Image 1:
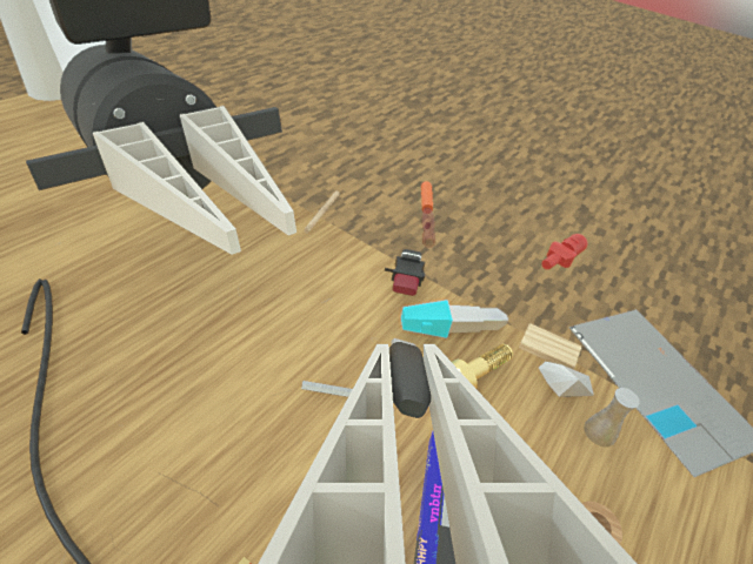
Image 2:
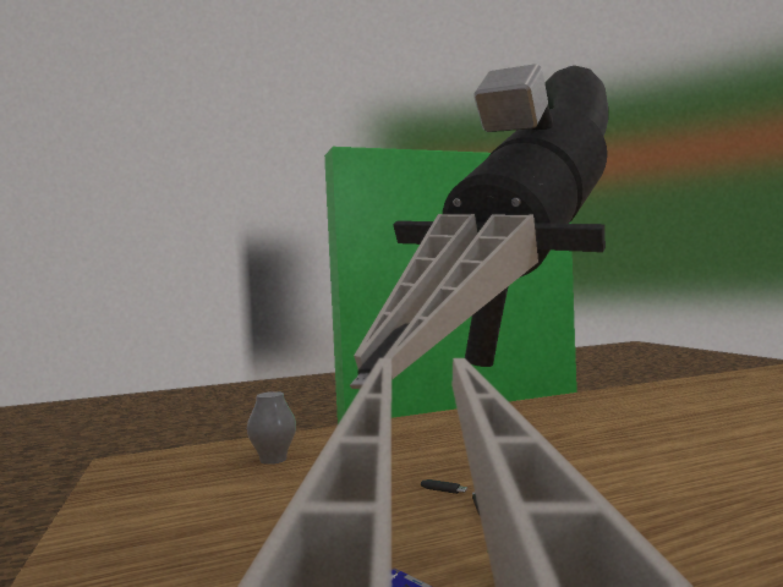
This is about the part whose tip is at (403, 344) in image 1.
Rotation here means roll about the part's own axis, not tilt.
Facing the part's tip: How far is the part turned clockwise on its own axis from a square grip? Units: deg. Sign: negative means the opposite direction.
-17
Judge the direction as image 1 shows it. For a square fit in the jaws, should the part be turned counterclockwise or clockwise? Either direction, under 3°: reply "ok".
Counterclockwise
